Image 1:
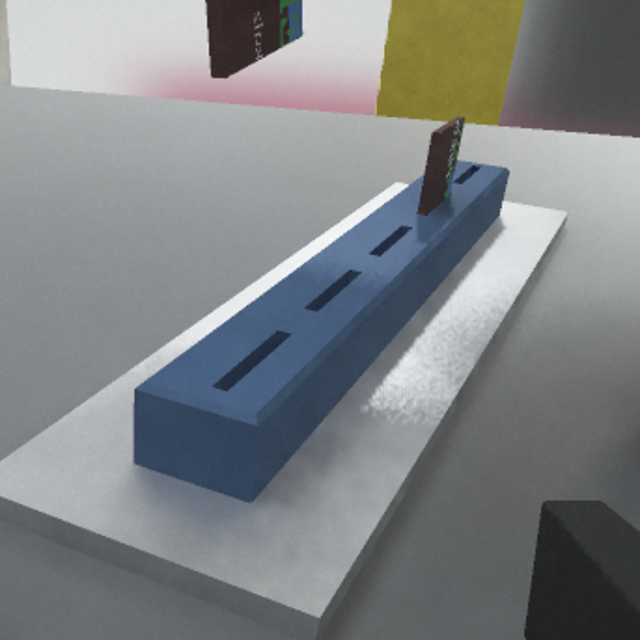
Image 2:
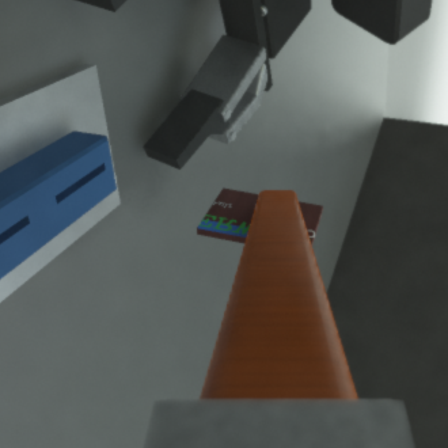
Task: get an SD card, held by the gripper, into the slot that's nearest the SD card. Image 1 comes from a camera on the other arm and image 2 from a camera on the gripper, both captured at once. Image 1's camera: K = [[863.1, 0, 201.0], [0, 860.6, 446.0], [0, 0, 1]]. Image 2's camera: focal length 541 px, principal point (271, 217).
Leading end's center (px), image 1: (260, 56)
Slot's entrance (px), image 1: (254, 358)
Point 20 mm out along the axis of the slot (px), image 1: (265, 235)
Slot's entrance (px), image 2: (82, 182)
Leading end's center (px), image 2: (210, 209)
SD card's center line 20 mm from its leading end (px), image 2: (276, 222)
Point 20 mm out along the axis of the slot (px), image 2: (136, 192)
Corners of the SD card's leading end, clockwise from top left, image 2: (222, 187), (222, 193), (196, 234), (196, 228)
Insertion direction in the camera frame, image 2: [-0.94, -0.17, 0.30]
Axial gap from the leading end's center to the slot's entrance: 44 mm
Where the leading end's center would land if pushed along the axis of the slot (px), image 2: (86, 186)
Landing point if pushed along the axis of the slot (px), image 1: (236, 358)

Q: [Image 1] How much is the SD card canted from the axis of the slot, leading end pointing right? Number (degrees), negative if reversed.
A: +7.1

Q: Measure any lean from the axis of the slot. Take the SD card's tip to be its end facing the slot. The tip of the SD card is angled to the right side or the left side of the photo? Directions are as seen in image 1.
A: It is angled to the right side.

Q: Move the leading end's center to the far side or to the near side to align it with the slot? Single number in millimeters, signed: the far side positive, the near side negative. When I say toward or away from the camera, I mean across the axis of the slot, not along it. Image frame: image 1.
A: 0

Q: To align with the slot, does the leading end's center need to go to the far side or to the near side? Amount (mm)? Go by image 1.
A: 0 mm

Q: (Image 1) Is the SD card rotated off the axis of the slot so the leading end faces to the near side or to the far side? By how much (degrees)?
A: 4.5 degrees to the far side

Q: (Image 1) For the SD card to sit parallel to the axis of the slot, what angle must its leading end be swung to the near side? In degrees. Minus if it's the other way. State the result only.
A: +4.5
